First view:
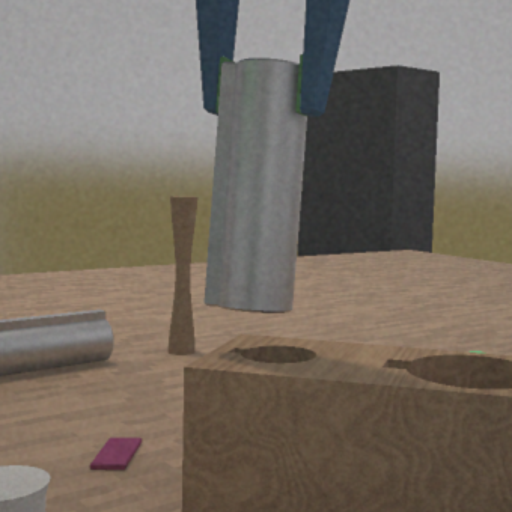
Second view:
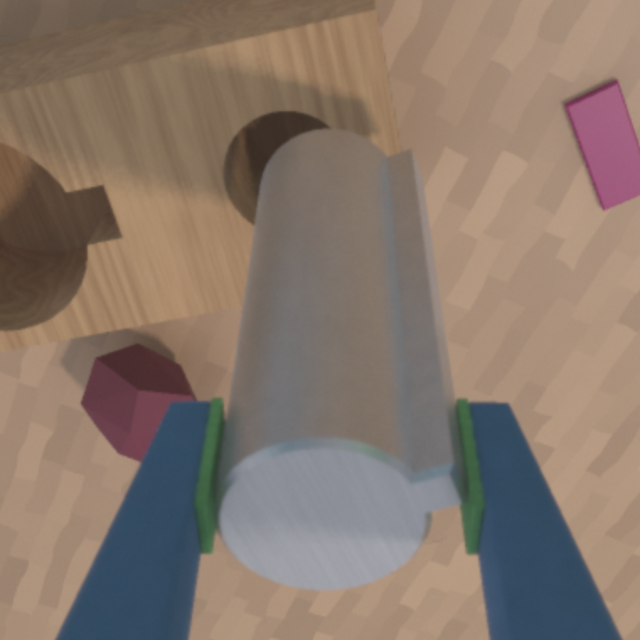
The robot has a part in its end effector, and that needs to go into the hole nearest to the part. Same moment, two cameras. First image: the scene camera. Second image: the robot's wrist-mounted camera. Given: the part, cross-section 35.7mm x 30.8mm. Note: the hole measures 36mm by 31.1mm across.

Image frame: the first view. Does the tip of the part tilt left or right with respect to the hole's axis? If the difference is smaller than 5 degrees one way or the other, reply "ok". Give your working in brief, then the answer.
Tip at (254, 309)
50 mm back along its center line: (264, 187)
If it were straight, that would be at (257, 186)
The difference has a component of 6.1 px right
At about 2.47 px/mm, that's 6.1 / 2.47 = 2.5 mm
Its rear end leans asin(2.5 / 50) = 3° that way, so its tip points left
Answer: ok
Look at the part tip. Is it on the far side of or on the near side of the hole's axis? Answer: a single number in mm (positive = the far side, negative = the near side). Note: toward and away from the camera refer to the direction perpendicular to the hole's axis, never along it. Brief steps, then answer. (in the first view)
The first view: tip at (254, 309), hole at (278, 354)
The second view: tip at (329, 193), hole at (288, 175)
Let g be the gap along the axis, d the offset away from the first view's camera, and s the offset to the right in the first view
s ≈ -10.2 mm
In the first view it looks 18.1 mm out along the axis: 0.97 g + 0.23 d = 18.1
In the second view it looks 2.4 mm out along the axis: 0.35 g + 0.74 d + 0.58 s = 2.4
Solving: g = 18.0 mm, d = 2.7 mm
Answer: 2.7
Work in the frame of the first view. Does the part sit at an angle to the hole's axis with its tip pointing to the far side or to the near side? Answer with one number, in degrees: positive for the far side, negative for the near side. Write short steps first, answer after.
If it were straight, the part would be seen about 80° from end-on
It's seen about 85° from end-on
Its rear end leans 85 - 80 = 5° to the far side, so its tip points to the near side
Answer: -5
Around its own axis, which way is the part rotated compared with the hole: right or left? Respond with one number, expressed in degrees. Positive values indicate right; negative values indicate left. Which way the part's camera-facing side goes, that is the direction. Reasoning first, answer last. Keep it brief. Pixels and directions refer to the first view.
Across its tip, its midline runs from (214, 305) to (295, 312)
Matched to the hole, that would run from (216, 305) to (294, 312)
So it's rolled about 9° right
Answer: 9
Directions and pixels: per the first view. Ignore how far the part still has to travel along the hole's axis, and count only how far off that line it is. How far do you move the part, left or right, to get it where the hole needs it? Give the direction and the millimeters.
10.2 mm right
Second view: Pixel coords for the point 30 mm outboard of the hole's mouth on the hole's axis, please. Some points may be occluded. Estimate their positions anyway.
(281, 226)
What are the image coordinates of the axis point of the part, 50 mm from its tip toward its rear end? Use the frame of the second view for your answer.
(327, 321)
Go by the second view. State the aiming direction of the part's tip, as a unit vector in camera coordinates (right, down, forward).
[0.00, -0.64, 0.77]
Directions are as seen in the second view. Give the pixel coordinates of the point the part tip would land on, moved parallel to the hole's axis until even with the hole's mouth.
(330, 165)
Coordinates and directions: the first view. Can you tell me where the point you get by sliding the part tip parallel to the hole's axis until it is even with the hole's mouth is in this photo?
(253, 352)
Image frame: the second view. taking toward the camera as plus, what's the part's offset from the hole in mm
+3.6 mm
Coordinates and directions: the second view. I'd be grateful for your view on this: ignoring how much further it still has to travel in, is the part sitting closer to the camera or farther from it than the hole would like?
closer
